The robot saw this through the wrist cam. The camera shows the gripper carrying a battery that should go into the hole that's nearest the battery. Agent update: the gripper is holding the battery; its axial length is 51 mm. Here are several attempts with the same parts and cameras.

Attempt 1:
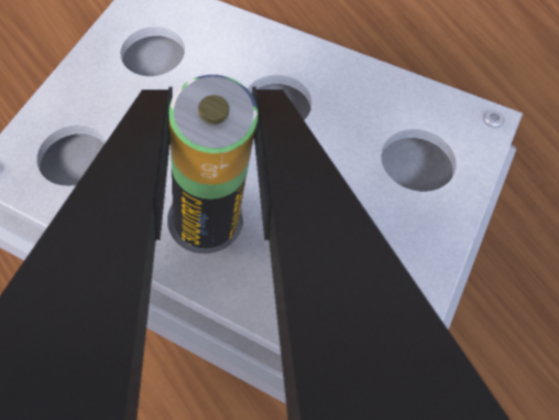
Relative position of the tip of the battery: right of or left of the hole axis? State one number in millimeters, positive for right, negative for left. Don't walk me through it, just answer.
0
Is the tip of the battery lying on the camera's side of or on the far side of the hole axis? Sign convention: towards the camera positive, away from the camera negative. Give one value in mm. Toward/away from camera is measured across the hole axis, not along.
1
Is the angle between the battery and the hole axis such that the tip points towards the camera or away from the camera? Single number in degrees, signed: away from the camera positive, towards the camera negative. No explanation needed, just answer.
9
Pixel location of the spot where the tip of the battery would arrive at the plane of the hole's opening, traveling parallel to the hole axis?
[206, 221]

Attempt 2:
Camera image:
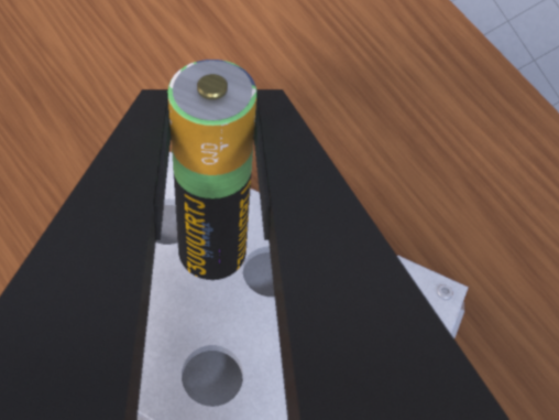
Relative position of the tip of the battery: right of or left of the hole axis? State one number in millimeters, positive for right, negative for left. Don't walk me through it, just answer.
0
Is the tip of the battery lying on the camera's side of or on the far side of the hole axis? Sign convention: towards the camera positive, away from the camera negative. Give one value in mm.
0
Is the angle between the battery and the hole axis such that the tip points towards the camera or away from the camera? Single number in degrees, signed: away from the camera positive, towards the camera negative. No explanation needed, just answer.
0
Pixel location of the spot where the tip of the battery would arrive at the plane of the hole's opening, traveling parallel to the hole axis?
[212, 374]

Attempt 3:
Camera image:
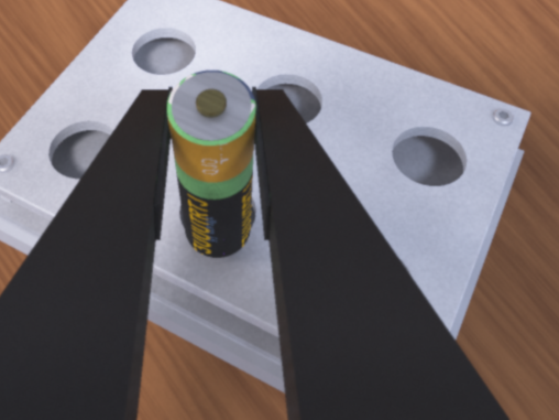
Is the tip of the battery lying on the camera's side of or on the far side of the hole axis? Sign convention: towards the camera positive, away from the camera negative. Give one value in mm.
5
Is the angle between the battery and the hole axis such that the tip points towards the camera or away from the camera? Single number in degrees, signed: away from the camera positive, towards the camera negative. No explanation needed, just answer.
8
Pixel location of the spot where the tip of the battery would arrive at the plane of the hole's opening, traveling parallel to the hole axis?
[217, 229]

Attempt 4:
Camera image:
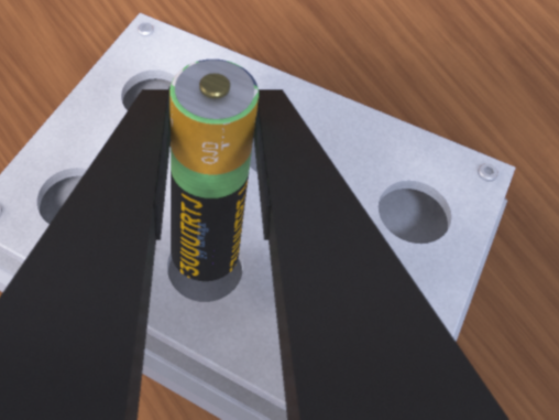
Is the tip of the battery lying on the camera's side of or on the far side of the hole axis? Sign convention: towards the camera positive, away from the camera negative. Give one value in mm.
2
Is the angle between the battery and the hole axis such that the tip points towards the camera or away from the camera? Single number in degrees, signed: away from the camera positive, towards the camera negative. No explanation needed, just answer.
-3
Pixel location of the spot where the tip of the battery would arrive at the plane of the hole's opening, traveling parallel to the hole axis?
[205, 275]

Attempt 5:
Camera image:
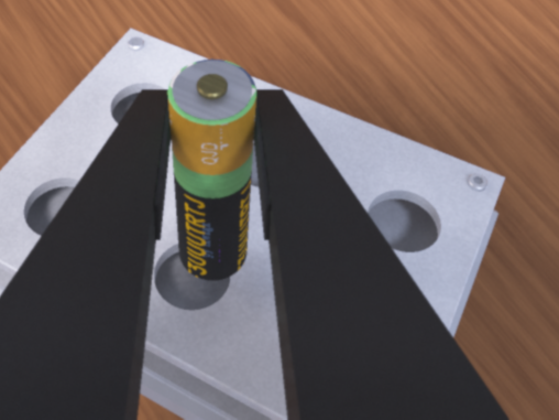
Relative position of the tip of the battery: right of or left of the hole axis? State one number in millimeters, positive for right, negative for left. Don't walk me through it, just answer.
5
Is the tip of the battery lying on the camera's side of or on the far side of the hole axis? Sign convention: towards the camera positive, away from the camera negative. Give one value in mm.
1
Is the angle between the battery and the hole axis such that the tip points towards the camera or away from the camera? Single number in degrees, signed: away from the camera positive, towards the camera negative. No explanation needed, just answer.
0
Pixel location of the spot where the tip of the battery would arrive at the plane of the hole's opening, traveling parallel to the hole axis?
[212, 276]

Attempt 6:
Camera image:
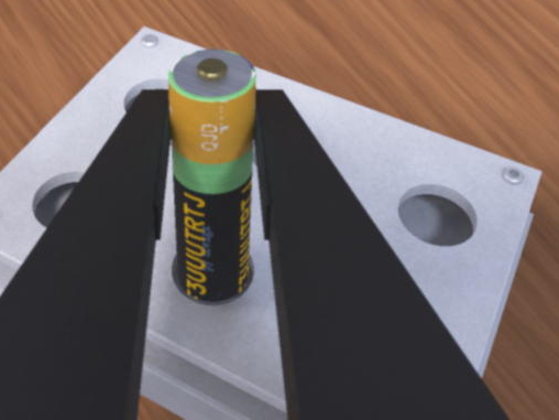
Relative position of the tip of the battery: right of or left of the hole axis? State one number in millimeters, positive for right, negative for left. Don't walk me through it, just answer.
0
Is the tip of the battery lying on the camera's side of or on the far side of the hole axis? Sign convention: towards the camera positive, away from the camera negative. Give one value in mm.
2
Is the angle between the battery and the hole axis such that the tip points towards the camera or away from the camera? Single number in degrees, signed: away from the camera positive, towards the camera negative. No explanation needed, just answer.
-6
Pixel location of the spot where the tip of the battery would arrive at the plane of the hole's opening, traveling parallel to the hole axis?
[212, 277]

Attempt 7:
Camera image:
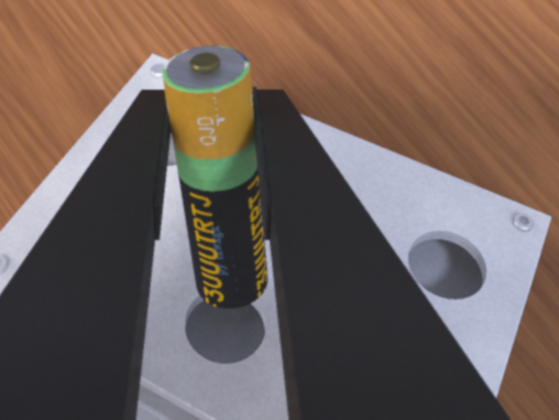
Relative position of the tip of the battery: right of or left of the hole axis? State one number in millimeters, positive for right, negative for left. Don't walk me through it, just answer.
1
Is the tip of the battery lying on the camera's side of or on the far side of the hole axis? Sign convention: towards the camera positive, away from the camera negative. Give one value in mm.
-3
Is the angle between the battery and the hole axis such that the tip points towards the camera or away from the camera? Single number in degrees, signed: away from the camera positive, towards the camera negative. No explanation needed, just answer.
-14
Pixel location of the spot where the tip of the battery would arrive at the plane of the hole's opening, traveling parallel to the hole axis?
[230, 311]

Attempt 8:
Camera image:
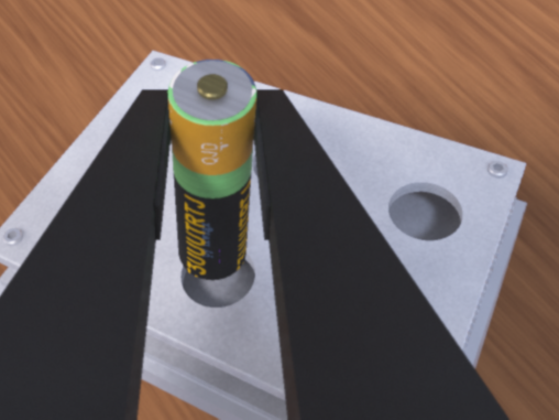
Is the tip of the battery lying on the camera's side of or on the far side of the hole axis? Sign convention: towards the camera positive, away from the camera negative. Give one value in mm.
4
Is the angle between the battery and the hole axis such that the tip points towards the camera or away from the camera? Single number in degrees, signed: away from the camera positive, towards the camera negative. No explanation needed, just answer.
5
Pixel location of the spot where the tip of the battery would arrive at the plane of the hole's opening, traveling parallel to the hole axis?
[219, 287]
